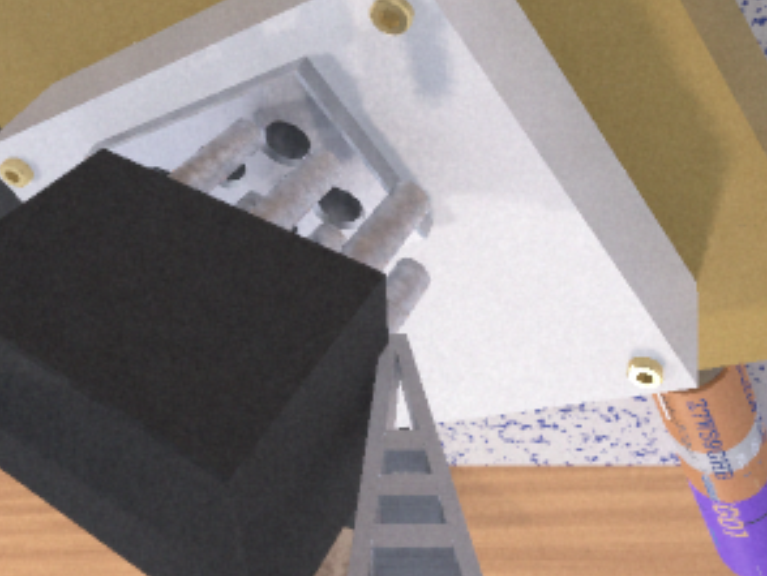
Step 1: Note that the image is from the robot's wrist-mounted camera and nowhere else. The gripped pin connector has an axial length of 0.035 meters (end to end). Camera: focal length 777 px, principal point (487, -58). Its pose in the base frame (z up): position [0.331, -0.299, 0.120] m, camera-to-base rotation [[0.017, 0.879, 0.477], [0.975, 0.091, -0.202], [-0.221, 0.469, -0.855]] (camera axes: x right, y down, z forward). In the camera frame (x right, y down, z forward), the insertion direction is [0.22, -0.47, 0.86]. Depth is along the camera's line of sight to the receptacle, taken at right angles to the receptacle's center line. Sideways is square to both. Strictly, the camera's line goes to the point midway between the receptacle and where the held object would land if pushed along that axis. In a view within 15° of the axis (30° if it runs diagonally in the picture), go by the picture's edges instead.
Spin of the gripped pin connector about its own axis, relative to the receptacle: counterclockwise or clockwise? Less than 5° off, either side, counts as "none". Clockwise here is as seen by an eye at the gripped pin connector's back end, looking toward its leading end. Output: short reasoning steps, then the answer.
Across its leading end, its midline runs from (244, 166) to (425, 241)
Matched to the receptacle, that would run from (262, 213) to (408, 189)
So it's rolled about 32° clockwise
Answer: clockwise
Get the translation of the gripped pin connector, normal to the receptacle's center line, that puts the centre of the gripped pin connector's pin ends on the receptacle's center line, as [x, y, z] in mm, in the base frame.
[8.0, -15.3, 0.0]
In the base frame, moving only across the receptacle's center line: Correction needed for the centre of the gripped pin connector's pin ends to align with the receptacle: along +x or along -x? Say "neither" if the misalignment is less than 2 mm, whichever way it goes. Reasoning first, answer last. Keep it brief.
Move right ≈ -9.5 mm, along [0.49, 0.87, 0.00]
Move farther from the camera ≈ 14.5 mm, along [0.87, -0.49, 0.00]
x: -9.5 × 0.49 + 14.5 × 0.87 = 8.0 mm
Answer: +x
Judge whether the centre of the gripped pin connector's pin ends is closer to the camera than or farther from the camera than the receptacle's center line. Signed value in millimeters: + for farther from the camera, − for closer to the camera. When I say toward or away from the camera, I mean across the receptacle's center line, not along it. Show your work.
Leading end at (329, 202), receptacle at (247, 197)
Gap along the axis ≈ 5.2 mm
Pushed straight in, it lands at (345, 171)
Its miss has a component of 70.5 px closer to the camera
Scale that way ≈ 4.87 px/mm
Offset = 70.5 / 4.87 = 14.5 mm
Answer: -14.5
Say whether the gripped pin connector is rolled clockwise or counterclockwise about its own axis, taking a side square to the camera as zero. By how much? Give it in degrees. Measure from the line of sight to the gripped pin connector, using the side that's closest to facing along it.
counterclockwise, 34°
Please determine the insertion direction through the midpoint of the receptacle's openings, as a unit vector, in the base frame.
[0.00, 0.00, -1.00]
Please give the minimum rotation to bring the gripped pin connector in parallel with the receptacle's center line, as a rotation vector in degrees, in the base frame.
[-13, 4, 0]
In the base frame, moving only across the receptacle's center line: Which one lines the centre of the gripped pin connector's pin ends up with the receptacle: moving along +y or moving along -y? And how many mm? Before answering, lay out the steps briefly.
Move right ≈ -9.5 mm, along [0.49, 0.87, 0.00]
Move farther from the camera ≈ 14.5 mm, along [0.87, -0.49, 0.00]
y: -9.5 × 0.87 + 14.5 × -0.49 = -15.4 mm
Answer: -y, 15.4 mm
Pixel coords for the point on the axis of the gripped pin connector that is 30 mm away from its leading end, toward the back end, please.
(131, 412)
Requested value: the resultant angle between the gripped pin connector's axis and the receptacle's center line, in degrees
14°
